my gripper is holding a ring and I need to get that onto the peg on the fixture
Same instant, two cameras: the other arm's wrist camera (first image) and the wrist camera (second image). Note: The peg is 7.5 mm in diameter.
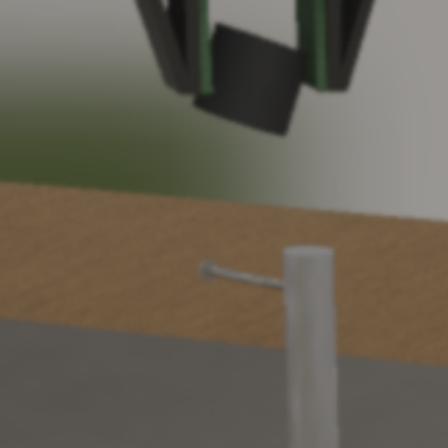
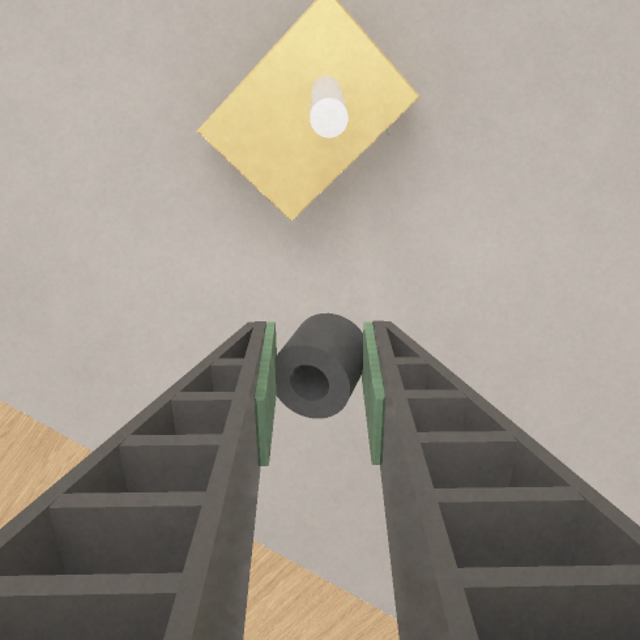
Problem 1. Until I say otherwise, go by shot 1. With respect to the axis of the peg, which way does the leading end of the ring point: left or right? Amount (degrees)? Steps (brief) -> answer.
Leading end at [239, 121]
10 mm back along its center line: [256, 63]
If it were straight, that would be at [236, 60]
The difference has a component of 19.2 px right
At about 6.14 px/mm, that's 19.2 / 6.14 = 3.1 mm
Its back end leans asin(3.1 / 10) = 18° that way, so its leading end points left
Answer: Left, 18°
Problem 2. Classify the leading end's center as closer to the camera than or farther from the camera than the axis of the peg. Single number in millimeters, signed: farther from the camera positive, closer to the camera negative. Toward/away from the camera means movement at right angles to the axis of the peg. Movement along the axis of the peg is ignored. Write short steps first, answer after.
Leading end at [239, 121], peg at [308, 250]
Gap along the axis ≈ 13.2 mm
Pushed straight on, it lands at [242, 199]
Its miss has a component of 51.1 px farther from the camera
Scale that way ≈ 1.19 px/mm
Offset = 51.1 / 1.19 = 42.9 mm
Answer: 42.9
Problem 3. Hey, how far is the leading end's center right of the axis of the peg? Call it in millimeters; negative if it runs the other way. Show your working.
Leading end at [239, 121], peg at [308, 250]
Gap along the axis ≈ 13.2 mm
Pushed straight on, it lands at [242, 199]
Its miss has a component of 63.8 px left
Scale that way ≈ 6.35 px/mm
Offset = 63.8 / 6.35 = 10.0 mm
Answer: -10.0
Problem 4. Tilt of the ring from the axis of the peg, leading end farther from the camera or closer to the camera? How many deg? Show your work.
If it were straight, the ring would be seen about 82° from end-on
It's seen about 87° from end-on
Its back end leans 87 - 82 = 5° farther from the camera, so its leading end points closer to the camera
Answer: Closer, 5°
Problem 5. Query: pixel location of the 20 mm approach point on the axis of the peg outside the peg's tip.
[304, 116]
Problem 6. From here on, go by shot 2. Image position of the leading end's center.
[332, 347]
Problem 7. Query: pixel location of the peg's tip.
[329, 118]
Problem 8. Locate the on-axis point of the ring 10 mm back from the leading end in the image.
[316, 371]
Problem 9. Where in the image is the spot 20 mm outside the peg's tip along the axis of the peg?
[330, 136]
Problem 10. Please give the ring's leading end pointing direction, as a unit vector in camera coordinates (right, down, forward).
[0.29, -0.44, 0.85]
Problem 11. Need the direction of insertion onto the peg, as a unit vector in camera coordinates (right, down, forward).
[-0.03, -0.45, 0.89]
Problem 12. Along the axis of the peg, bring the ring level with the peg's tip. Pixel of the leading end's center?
[331, 319]
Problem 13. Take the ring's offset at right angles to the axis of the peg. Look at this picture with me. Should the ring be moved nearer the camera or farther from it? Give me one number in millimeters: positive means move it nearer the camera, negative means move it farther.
+44.0 mm
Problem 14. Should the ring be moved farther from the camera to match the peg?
No
